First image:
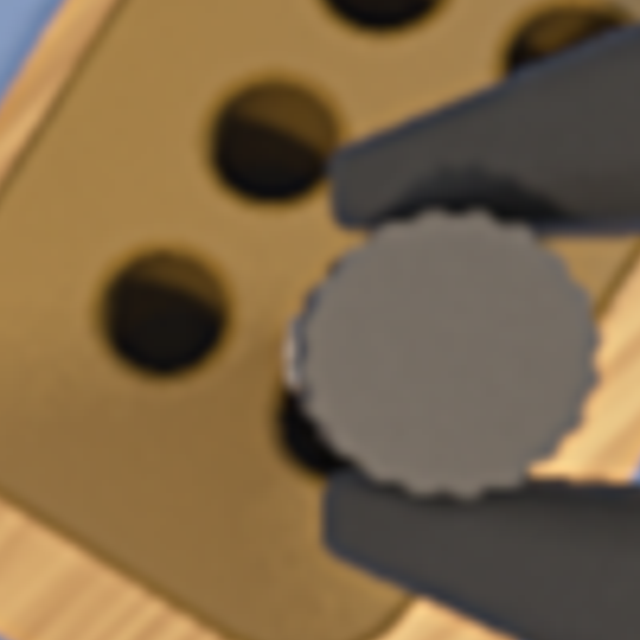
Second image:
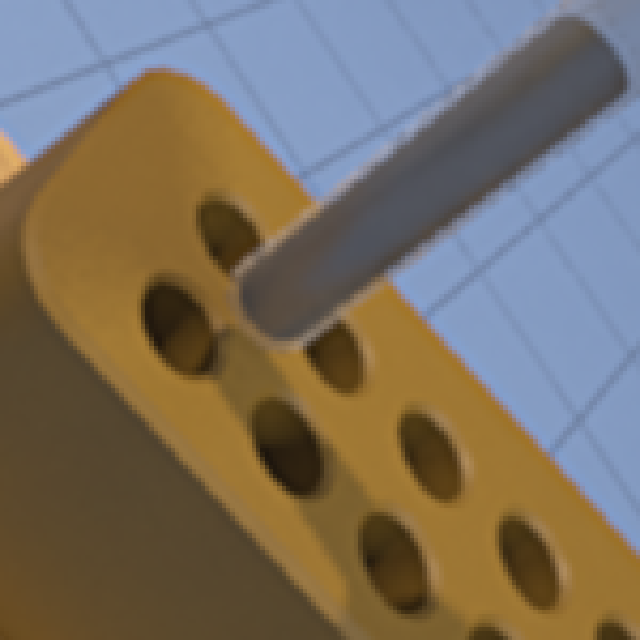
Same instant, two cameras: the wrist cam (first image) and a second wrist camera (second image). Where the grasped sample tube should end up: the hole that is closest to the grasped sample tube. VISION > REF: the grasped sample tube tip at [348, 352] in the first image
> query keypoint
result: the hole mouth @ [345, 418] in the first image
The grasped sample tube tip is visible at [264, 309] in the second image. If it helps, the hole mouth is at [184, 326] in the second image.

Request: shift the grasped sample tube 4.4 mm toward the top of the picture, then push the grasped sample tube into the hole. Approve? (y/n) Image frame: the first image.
No. That move goes the wrong way. Swing the grasped sample tube's rear end 7° toward the top of the picture, pivoting on its tip. Shift the grasped sample tube 4.4 mm toward the bottom of the picture. Then slide it straight in.
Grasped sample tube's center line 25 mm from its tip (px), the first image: [368, 352]
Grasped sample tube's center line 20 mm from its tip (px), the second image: [391, 211]
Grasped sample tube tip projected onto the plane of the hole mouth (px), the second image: [217, 339]
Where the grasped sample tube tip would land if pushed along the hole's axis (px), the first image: [345, 362]
